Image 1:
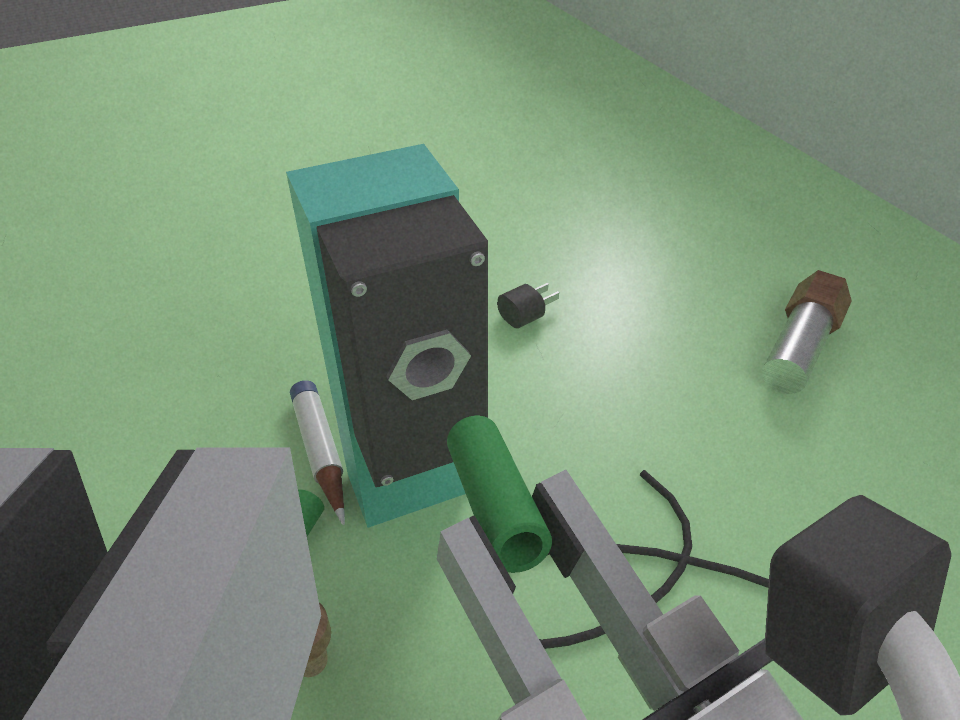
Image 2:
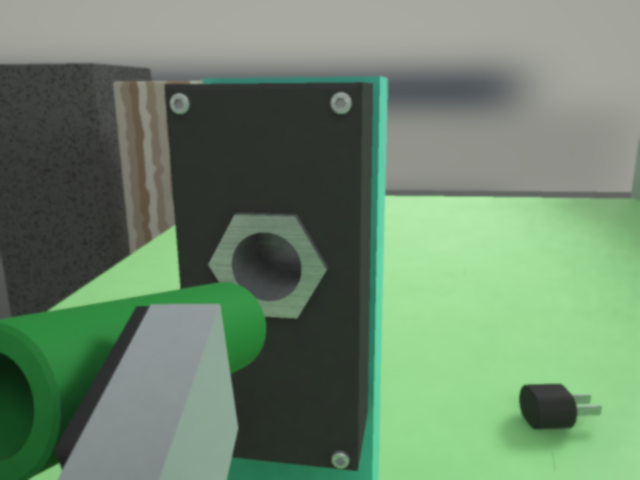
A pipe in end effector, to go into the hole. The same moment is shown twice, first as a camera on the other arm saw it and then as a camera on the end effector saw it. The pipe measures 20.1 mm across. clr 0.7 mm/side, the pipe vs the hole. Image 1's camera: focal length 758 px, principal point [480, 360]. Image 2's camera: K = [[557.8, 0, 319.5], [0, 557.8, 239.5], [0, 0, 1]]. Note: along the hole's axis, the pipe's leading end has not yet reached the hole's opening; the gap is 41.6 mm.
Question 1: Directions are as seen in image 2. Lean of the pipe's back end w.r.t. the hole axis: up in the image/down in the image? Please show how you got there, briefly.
Leading end at [225, 326]
50 mm back along its center line: [61, 381]
If it were straight, that would be at [106, 469]
The difference has a component of 76.4 px up in the image
At about 6.26 px/mm, that's 76.4 / 6.26 = 12.2 mm
Its back end leans asin(12.2 / 50) = 14° that way, so its leading end points down in the image
Answer: up
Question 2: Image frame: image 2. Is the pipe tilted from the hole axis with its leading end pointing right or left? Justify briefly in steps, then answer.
Leading end at [225, 326]
50 mm back along its center line: [61, 381]
If it were straight, that would be at [106, 469]
The difference has a component of 43.5 px left
At about 6.51 px/mm, that's 43.5 / 6.51 = 6.7 mm
Its back end leans asin(6.7 / 50) = 8° that way, so its leading end points right
Answer: right
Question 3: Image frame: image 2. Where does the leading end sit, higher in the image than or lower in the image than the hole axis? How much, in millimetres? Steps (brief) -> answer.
Leading end at [225, 326], hole at [266, 267]
Gap along the axis ≈ 41.6 mm
Pushed straight in, it lands at [272, 269]
Its miss has a component of 2.0 px down in the image
Scale that way ≈ 3.2 px/mm
Offset = 2.0 / 3.2 = 0.6 mm
Answer: lower, 0.6 mm
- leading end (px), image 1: [473, 438]
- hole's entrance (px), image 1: [430, 367]
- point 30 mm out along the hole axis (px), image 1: [457, 417]
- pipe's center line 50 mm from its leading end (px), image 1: [510, 524]
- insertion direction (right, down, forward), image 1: [-0.39, -0.63, 0.67]
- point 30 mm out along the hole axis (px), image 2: [233, 304]
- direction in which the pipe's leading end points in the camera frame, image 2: [0.30, -0.01, 0.95]
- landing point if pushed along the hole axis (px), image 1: [434, 367]
